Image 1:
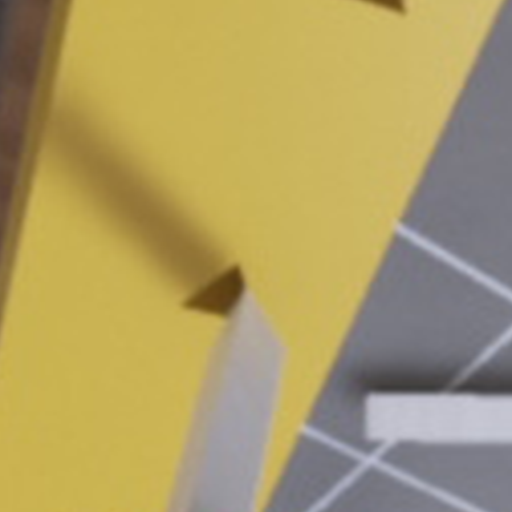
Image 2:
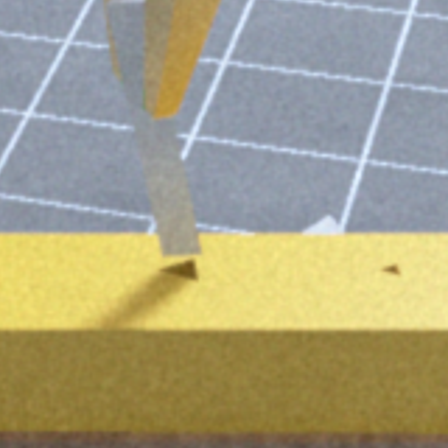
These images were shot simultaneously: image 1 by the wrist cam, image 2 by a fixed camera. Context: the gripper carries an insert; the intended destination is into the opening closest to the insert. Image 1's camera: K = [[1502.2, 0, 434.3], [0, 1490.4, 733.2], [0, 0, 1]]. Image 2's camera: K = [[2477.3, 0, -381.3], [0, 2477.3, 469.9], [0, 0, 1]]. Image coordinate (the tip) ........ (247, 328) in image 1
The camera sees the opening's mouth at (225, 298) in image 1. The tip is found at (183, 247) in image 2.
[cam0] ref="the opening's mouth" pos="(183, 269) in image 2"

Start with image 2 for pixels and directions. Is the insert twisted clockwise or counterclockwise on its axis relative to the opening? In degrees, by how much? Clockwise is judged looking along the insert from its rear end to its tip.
Counterclockwise, 18°
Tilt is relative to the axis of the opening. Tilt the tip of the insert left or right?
Left
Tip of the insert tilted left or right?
Right
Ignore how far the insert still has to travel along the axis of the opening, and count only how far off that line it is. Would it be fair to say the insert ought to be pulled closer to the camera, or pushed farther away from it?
pulled
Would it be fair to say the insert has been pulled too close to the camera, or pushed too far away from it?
pushed
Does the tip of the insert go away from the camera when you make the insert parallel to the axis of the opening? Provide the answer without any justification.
No
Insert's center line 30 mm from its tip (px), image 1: (214, 463)
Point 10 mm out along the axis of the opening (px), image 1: (226, 361)
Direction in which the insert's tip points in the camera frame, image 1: [0.01, -0.66, 0.75]
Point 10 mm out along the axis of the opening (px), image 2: (187, 230)
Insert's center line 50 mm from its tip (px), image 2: (145, 73)
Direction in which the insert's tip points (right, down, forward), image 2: [0.31, 0.64, 0.70]
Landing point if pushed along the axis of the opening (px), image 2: (181, 263)
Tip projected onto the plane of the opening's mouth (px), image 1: (246, 303)
